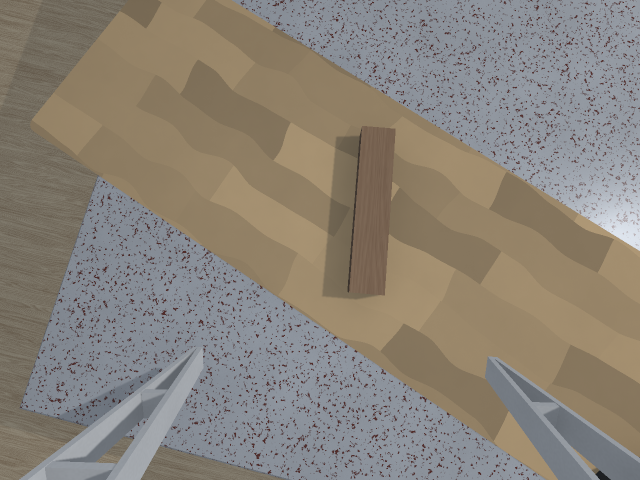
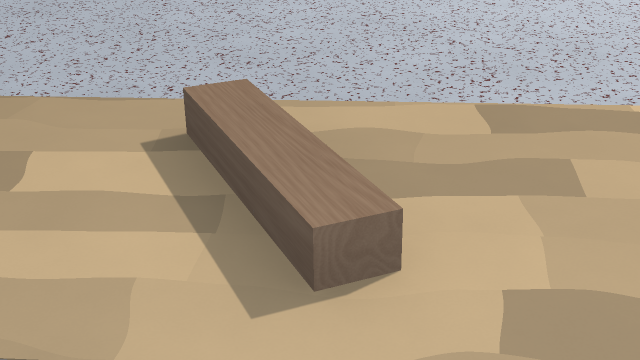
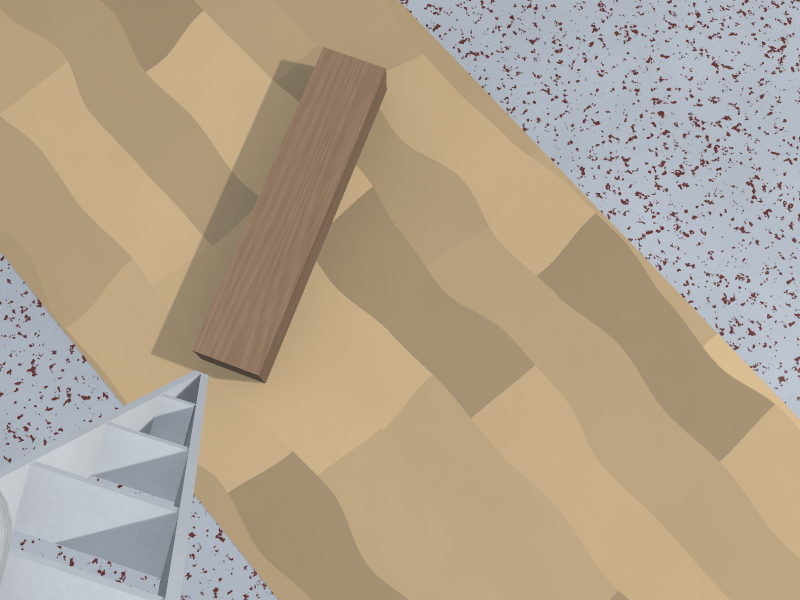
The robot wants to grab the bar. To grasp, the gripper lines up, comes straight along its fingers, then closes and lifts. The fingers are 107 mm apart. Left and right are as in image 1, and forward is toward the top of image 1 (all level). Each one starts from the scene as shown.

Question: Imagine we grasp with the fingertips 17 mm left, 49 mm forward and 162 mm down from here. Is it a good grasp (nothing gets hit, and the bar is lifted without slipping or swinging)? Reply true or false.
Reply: false

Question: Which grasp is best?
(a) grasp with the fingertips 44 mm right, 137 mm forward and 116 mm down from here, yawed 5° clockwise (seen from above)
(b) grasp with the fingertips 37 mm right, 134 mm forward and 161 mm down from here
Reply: (b)

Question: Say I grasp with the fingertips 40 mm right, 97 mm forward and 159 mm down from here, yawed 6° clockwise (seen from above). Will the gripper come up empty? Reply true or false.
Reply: false

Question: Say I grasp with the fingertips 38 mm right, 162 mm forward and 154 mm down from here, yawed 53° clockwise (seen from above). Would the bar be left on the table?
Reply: Yes.

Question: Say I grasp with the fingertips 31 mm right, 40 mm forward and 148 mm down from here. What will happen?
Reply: It's held firmly, and lifts cleanly.

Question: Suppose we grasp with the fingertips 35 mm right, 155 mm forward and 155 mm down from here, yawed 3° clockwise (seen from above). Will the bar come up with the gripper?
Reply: Yes.

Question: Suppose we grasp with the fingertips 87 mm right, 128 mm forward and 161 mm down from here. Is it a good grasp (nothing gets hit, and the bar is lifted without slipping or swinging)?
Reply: No.
